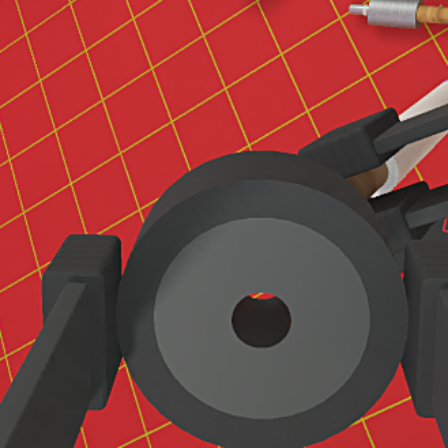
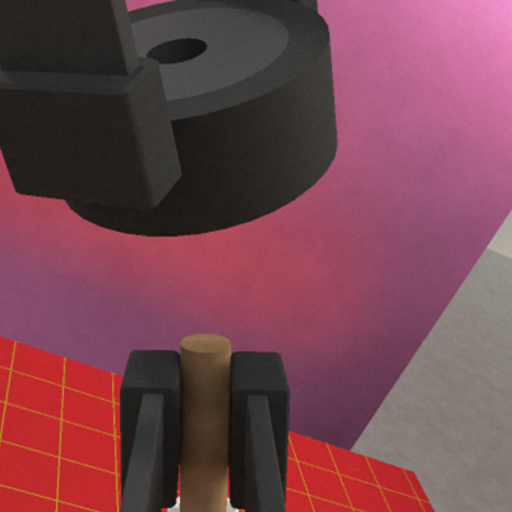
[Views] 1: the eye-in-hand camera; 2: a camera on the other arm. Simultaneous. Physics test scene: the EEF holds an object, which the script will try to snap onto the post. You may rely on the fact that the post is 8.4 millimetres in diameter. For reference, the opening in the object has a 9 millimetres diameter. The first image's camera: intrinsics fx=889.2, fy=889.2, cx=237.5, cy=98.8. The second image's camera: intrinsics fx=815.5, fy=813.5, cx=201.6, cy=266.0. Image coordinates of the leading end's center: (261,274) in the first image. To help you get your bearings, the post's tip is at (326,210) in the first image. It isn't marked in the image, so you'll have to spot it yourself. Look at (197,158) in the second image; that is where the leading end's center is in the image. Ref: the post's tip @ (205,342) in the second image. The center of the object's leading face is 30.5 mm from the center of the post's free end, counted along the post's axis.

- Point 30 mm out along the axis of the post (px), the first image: (269,260)
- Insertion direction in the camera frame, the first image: [0.41, -0.17, 0.90]
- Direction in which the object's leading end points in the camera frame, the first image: [0.03, -0.19, 0.98]
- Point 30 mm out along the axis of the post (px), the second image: (208,163)
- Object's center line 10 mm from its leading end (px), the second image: (186,100)
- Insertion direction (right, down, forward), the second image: [-0.01, 0.96, 0.29]
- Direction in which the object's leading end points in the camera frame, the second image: [0.16, 0.79, 0.59]
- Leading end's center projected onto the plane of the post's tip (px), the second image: (195,337)
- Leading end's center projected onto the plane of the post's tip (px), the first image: (320,221)

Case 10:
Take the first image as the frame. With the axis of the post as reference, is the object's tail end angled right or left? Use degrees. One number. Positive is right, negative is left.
22

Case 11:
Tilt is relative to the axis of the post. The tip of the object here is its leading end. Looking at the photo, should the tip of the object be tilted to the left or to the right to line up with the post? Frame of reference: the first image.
To the right.

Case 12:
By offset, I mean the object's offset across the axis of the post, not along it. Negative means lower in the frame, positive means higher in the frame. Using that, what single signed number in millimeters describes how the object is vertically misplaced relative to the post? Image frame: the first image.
-2.6 mm

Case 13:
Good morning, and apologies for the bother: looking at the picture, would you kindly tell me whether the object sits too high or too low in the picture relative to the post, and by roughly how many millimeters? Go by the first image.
Too low, by 2.6 mm

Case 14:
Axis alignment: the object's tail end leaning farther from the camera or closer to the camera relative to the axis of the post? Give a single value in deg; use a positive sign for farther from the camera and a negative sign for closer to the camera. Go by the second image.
-20
